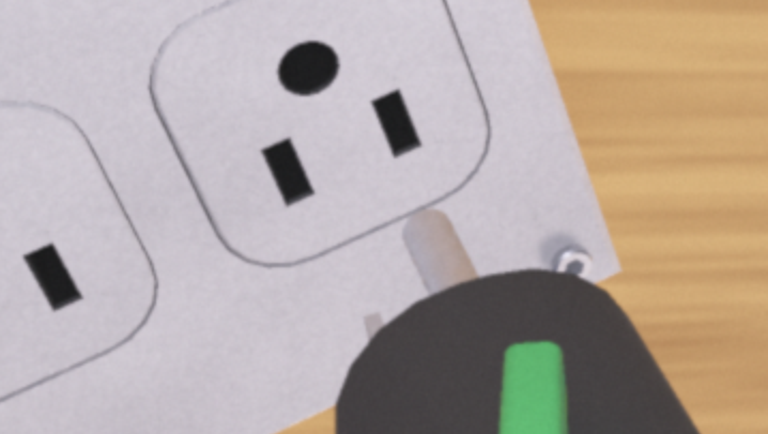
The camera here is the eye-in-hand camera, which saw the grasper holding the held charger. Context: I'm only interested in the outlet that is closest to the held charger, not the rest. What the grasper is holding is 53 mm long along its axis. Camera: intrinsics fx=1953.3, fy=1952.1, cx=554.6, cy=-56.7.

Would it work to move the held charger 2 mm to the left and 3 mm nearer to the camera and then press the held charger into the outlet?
No. Roll the held charger 11.3 degrees anticlockwise, as seen from its rear end. Then make that move, and slide it straight in.
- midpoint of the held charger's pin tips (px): (432, 277)
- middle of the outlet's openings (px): (327, 111)
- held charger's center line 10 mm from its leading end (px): (462, 340)
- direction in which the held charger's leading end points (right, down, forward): [-0.33, -0.43, 0.84]
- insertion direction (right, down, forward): [-0.33, -0.43, 0.84]
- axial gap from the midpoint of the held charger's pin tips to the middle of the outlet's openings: 29 mm
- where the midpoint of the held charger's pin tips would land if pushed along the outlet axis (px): (358, 123)
